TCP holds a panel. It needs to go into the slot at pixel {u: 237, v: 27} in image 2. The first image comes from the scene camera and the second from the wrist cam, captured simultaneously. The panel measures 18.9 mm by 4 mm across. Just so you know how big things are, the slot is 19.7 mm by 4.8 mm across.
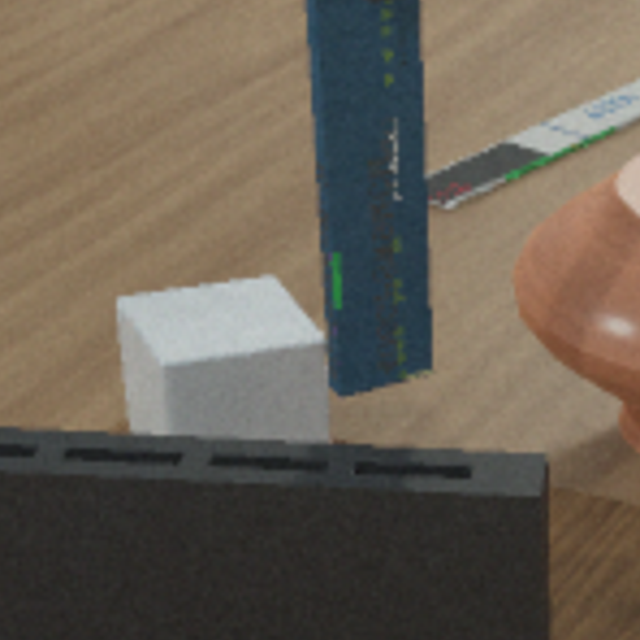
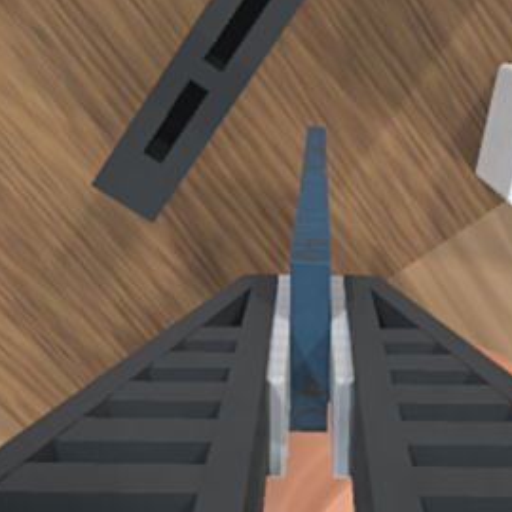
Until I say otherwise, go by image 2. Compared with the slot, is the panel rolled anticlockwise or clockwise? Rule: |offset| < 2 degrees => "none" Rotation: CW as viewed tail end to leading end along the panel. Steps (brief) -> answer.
Across its leading end, its midline runs from (307, 168) to (324, 168)
Matched to the slot, that would run from (308, 163) to (323, 173)
So it's rolled about 35° anticlockwise
So: anticlockwise

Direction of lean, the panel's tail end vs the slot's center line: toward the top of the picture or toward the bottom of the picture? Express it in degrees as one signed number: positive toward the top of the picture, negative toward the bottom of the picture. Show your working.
Leading end at (315, 168)
50 mm back along its center line: (313, 234)
If it were straight, that would be at (341, 246)
The difference has a component of 12.0 px toward the top of the picture
At about 6.02 px/mm, that's 12.0 / 6.02 = 2.0 mm
Its tail end leans asin(2.0 / 50) = 2° that way, so its leading end points toward the bottom of the picture
So: 2

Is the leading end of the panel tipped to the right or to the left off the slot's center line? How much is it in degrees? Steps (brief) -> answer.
Leading end at (315, 168)
50 mm back along its center line: (313, 234)
If it were straight, that would be at (341, 246)
The difference has a component of 27.5 px to the left
At about 6.38 px/mm, that's 27.5 / 6.38 = 4.3 mm
Its tail end leans asin(4.3 / 50) = 5° that way, so its leading end points to the right
So: right, 5 degrees

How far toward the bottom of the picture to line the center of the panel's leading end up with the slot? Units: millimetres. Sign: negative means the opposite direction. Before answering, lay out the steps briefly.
Leading end at (315, 168), slot at (237, 27)
Gap along the axis ≈ 1.1 mm
Pushed straight in, it lands at (315, 167)
Its miss has a component of 140.1 px toward the bottom of the picture
Scale that way ≈ 4.56 px/mm
Offset = 140.1 / 4.56 = 30.7 mm
So: -30.7
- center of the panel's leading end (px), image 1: (382, 381)
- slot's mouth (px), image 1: (269, 462)
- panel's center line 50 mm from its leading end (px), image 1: (369, 126)
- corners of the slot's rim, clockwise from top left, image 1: (213, 453), (328, 458), (324, 471), (208, 465)
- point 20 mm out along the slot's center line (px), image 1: (260, 355)
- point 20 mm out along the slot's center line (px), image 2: (234, 33)
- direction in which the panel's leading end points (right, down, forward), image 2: [0.01, -0.26, 0.96]
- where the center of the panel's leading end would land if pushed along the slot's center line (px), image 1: (382, 387)
